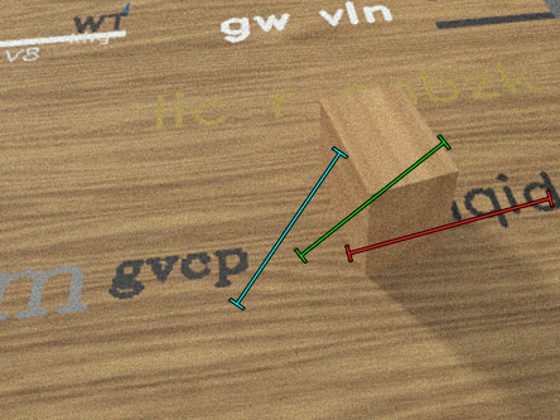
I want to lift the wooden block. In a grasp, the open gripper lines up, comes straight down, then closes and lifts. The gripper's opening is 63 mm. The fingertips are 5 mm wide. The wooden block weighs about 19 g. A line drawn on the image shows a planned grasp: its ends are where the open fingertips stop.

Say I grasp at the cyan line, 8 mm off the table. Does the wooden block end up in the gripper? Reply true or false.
false
